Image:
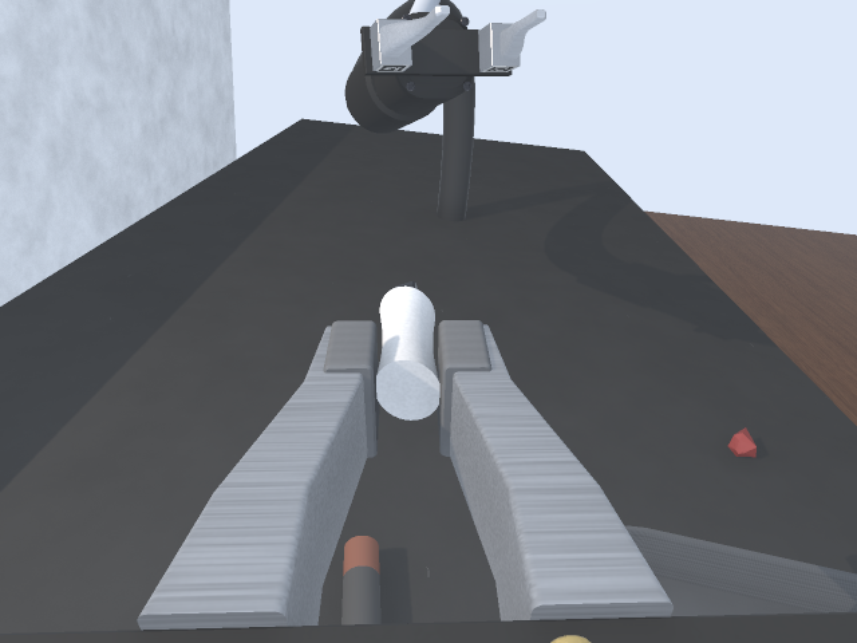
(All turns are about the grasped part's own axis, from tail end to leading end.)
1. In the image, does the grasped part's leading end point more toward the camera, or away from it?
Away
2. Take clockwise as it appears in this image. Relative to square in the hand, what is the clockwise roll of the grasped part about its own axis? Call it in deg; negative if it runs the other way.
-19
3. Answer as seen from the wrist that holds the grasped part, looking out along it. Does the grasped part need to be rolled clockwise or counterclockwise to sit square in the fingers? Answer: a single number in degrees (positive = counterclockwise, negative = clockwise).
-19
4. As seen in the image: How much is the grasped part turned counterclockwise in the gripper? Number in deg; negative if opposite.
19
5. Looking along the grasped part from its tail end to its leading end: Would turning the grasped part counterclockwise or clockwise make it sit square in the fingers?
Clockwise
